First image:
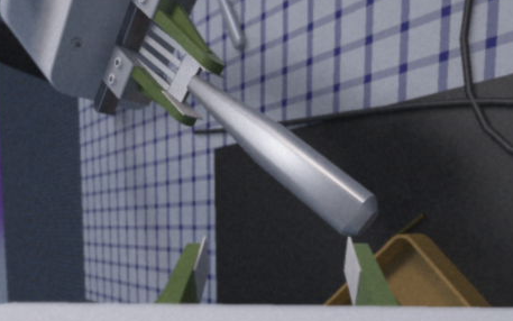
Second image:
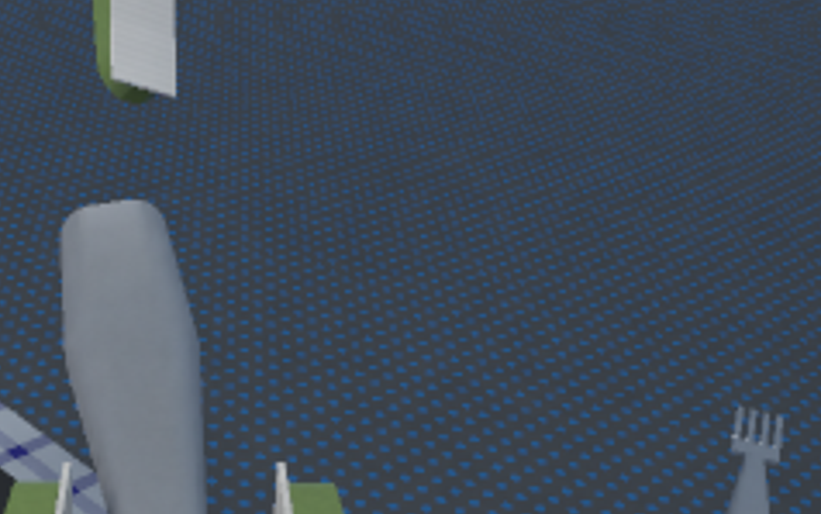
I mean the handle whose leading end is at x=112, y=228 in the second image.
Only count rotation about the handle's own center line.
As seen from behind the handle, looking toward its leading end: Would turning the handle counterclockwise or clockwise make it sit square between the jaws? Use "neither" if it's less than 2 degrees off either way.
Clockwise

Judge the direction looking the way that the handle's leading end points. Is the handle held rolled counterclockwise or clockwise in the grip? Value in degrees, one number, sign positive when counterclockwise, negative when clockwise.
+7
